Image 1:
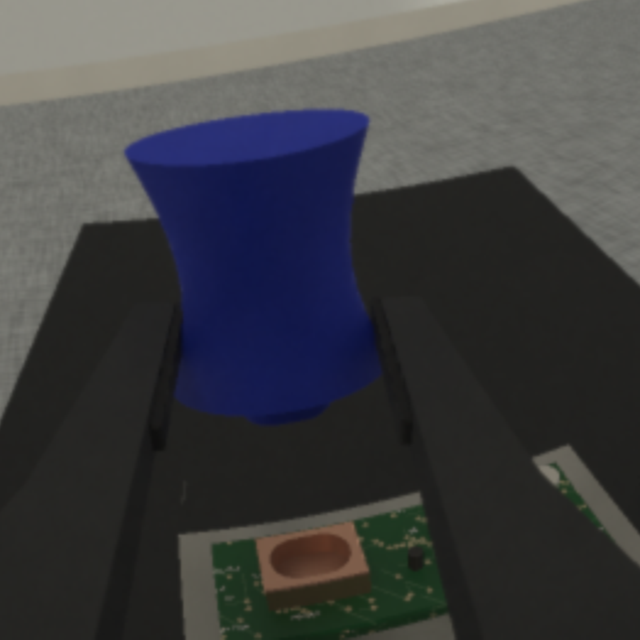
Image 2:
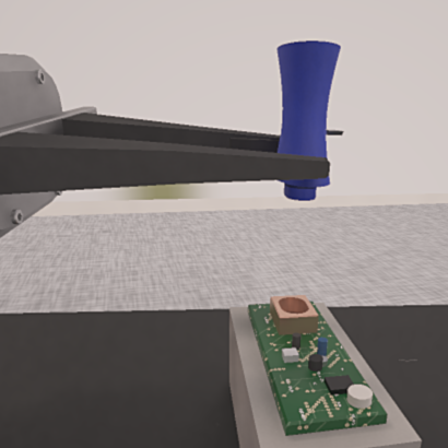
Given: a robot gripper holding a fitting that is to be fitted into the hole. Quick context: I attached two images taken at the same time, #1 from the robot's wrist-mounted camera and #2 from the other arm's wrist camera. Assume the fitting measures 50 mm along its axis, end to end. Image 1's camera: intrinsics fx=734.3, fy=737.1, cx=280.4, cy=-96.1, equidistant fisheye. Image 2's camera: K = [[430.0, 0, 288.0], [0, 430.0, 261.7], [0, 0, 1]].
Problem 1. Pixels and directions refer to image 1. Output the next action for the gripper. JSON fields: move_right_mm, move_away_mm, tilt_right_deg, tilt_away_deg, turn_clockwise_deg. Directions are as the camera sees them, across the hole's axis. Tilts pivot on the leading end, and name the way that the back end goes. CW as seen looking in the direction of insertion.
{"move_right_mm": 0.0, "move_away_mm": 0.0, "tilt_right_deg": 0, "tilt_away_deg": 0, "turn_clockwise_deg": 0}

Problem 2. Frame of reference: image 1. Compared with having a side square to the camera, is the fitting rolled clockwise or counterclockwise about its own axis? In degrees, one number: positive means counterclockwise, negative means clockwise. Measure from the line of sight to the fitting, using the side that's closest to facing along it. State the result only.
3

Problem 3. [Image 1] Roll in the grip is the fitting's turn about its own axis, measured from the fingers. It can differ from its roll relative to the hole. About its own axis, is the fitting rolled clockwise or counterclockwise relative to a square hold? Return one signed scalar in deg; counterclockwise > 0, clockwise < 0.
7
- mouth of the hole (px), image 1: (310, 555)
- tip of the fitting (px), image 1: (286, 404)
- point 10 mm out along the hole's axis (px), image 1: (305, 527)
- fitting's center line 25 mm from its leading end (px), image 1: (268, 285)
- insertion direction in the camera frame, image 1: [0.11, 0.99, 0.03]
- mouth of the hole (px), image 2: (293, 305)
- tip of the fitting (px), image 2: (299, 197)
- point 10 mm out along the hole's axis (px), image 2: (294, 282)
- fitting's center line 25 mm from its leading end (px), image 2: (303, 127)
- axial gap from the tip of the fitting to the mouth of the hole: 44.5 mm
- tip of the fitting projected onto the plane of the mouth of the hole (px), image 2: (293, 305)
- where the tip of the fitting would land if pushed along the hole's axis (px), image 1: (310, 555)
